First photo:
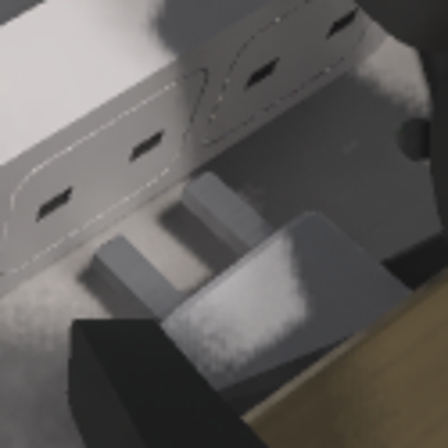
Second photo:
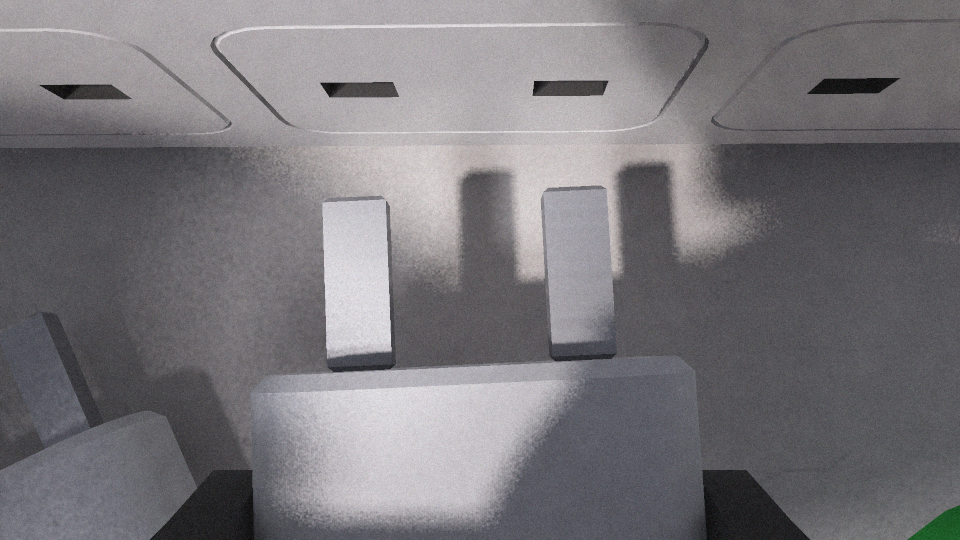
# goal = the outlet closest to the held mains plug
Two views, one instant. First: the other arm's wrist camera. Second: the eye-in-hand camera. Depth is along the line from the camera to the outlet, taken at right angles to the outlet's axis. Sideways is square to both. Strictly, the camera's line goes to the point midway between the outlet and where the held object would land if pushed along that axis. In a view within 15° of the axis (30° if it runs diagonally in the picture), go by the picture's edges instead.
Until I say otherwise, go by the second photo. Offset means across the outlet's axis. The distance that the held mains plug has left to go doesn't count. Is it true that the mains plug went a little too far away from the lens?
No
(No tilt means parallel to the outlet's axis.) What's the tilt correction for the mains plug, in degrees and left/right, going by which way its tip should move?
3° right
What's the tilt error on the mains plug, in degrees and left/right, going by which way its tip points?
3° left
